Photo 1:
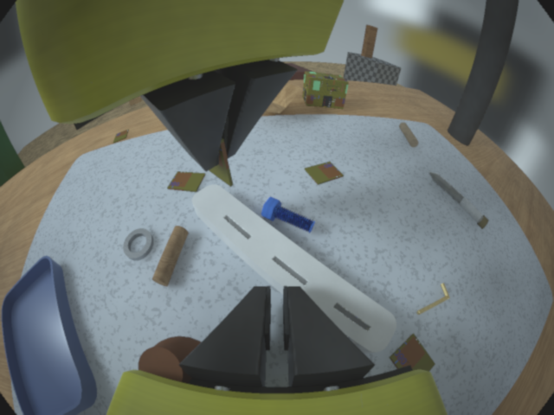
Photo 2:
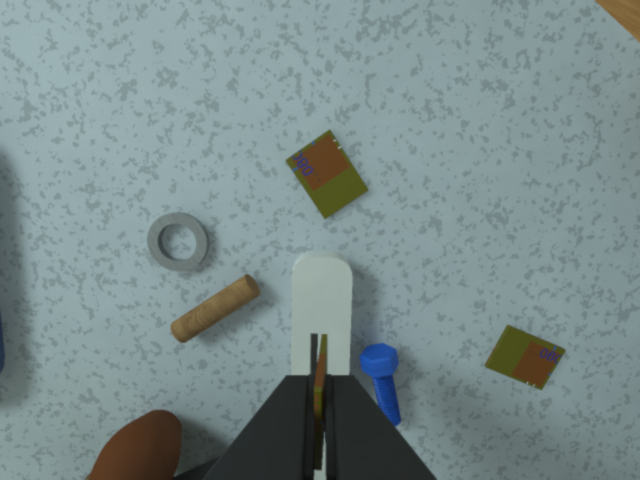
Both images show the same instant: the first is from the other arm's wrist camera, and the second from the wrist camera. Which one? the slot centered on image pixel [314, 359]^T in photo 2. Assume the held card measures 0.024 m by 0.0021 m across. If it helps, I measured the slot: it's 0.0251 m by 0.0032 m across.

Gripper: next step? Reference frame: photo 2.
Swing the held card's back end 4 degrees to the right, pivoting on its leading end. Shift the held card 4.3 mm to the left and 15.9 mm further from the camera. Then slide it straight in.
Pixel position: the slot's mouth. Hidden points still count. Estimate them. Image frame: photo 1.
(237, 226)
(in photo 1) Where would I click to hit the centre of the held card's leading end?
(219, 177)
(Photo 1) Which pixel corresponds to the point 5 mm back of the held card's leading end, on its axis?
(217, 170)
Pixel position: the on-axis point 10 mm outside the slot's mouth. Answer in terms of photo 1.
(235, 217)
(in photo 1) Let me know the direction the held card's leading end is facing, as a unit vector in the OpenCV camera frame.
[0.00, 0.60, 0.80]
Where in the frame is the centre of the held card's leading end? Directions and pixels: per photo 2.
(324, 365)
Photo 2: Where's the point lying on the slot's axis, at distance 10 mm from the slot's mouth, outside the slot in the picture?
(313, 371)
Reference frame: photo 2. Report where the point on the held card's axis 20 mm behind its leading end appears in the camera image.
(320, 401)
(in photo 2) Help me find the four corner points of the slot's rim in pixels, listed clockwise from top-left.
(310, 333), (317, 334), (317, 384), (310, 384)
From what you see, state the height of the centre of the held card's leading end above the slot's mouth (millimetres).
31.6
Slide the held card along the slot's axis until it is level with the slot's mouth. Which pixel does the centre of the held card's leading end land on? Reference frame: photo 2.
(323, 327)
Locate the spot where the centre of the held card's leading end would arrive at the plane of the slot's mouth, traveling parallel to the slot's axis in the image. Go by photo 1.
(226, 210)
